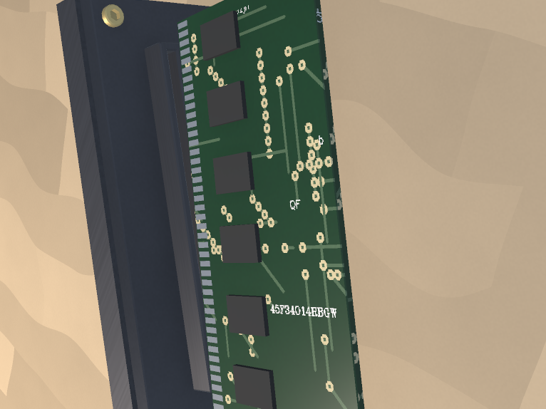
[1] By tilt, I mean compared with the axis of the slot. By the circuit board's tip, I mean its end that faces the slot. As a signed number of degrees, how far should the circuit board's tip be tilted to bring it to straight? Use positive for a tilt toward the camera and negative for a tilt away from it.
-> +4.6°

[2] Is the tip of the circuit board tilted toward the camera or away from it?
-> away

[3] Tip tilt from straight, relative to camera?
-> 4.6° away from the camera.

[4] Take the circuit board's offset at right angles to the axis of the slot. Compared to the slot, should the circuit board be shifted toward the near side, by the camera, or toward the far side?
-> Toward the far side, 18 mm.

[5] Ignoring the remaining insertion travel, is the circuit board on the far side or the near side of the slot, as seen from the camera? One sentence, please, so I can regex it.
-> It is on the near side.

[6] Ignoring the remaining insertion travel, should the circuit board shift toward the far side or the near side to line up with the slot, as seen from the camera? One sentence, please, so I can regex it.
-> It should shift toward the far side.

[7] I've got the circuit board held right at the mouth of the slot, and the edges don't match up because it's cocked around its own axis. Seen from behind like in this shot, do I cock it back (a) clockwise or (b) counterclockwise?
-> b

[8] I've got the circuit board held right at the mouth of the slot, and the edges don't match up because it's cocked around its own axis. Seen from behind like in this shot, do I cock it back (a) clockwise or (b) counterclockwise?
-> b
